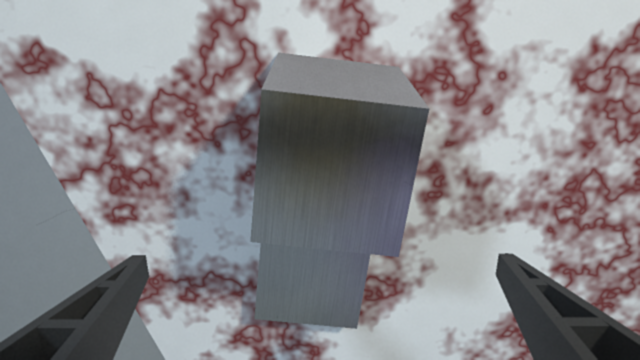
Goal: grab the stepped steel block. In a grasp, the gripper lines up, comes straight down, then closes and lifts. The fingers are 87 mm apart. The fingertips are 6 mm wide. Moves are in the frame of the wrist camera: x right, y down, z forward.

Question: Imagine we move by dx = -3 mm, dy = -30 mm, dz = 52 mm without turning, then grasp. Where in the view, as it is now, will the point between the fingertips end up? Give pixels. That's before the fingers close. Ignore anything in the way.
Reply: [313, 154]

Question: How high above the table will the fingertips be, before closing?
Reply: 14 mm

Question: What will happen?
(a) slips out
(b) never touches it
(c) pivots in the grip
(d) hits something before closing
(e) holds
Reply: e

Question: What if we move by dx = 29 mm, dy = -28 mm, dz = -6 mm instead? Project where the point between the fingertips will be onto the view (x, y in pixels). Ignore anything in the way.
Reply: [445, 150]

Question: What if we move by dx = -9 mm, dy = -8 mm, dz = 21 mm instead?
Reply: [289, 224]

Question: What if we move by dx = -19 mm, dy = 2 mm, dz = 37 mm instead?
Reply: [261, 252]

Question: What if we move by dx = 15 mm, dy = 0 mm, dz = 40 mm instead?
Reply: [365, 244]

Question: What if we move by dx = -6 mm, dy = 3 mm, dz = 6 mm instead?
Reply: [297, 272]

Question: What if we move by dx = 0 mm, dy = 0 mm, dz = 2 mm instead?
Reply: [322, 263]
